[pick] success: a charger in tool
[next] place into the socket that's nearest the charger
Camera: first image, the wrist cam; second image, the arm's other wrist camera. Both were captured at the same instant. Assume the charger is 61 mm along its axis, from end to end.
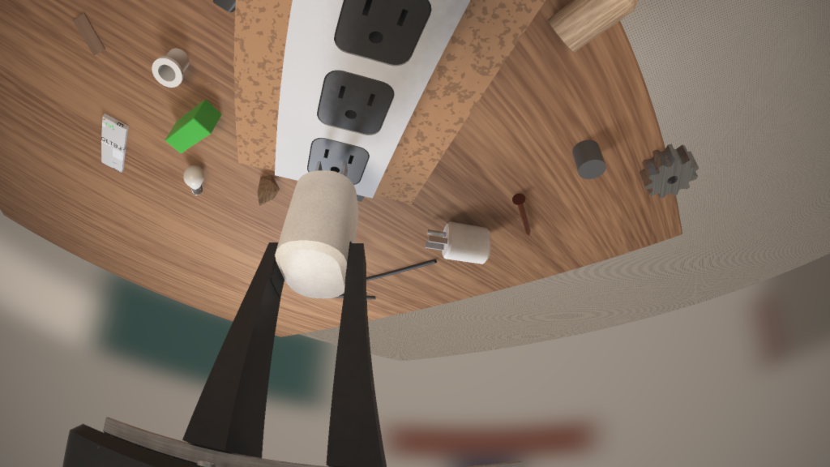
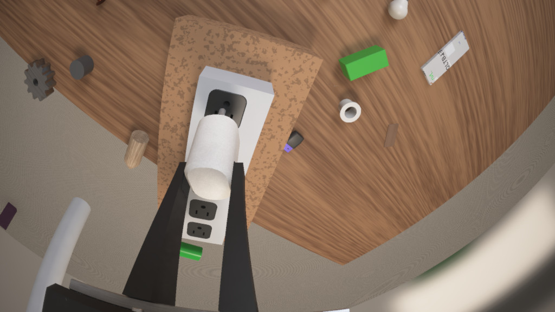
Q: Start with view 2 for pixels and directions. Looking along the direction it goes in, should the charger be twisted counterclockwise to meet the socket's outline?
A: No.

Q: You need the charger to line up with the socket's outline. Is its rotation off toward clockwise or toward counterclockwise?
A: It's off toward counterclockwise.

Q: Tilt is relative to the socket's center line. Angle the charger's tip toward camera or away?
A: away
